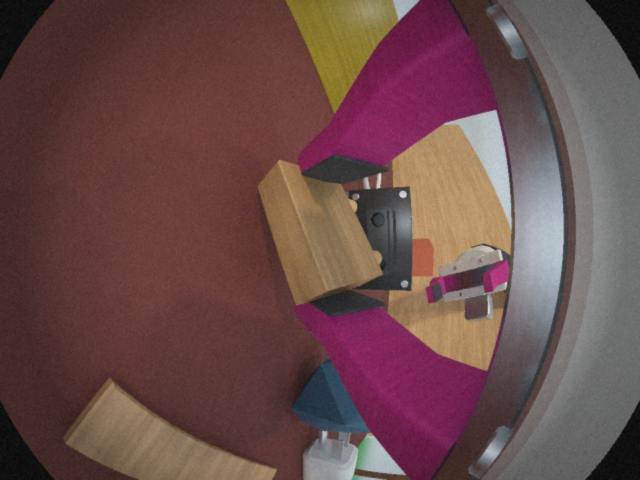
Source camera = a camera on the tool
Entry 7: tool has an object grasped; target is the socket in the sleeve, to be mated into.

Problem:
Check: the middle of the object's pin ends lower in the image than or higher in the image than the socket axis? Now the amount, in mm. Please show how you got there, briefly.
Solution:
Leading end at x=363, y=231, socket at x=377, y=242
Gap along the axis ≈ 25.8 mm
Pushed straight in, it lands at x=373, y=229
Its miss has a component of 12.7 px toward the top of the picture
Scale that way ≈ 1.99 px/mm
Offset = 12.7 / 1.99 = 6.4 mm
Final answer: 6.4 mm higher
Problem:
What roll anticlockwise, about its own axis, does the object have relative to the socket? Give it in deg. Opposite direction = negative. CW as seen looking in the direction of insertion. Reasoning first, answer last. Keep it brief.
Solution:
Across its leading end, its midline runs from x=348, y=201 to x=378, y=265
Matched to the socket, that would run from x=362, y=195 to x=363, y=268
So it's rolled about 28° anticlockwise
Final answer: +28
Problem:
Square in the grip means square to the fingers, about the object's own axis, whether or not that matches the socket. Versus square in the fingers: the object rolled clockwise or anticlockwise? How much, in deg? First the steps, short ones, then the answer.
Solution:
Across its leading end, its midline runs from x=348, y=201 to x=378, y=265
Square in the fingers, that would run from x=363, y=195 to x=362, y=268
So it's rolled about 30° anticlockwise
Final answer: 30° anticlockwise
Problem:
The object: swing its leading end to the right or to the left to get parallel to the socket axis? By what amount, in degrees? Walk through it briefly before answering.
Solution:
Leading end at x=363, y=231
30 mm back along its center line: x=309, y=229
If it were straight, that would be at x=341, y=236
The difference has a component of 33.6 px to the left
At about 3.41 px/mm, that's 33.6 / 3.41 = 9.9 mm
Its rear end leans asin(9.9 / 30) = 19° that way, so its leading end points to the right
Final answer: 19° left
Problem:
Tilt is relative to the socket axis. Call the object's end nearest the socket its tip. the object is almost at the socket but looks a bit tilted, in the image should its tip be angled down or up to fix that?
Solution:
its tip should be angled up.
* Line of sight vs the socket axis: 9°
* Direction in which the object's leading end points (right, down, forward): [0.66, -0.01, 0.75]
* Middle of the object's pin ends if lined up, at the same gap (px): x=369, y=248
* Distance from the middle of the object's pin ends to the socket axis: 6.9 mm
